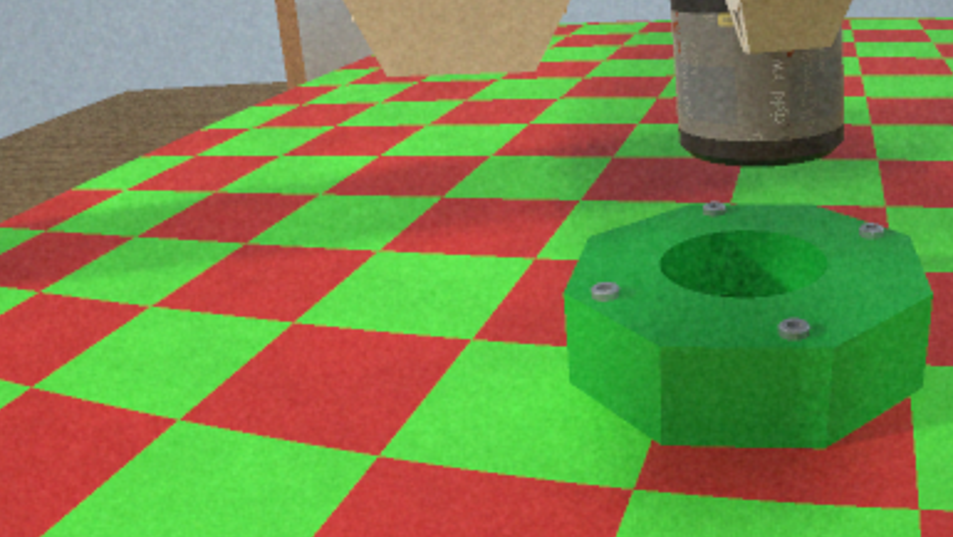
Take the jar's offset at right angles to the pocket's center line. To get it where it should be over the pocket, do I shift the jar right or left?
left
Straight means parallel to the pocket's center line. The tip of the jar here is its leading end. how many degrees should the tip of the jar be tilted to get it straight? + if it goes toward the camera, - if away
-2°
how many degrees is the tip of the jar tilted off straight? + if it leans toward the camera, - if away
+2°
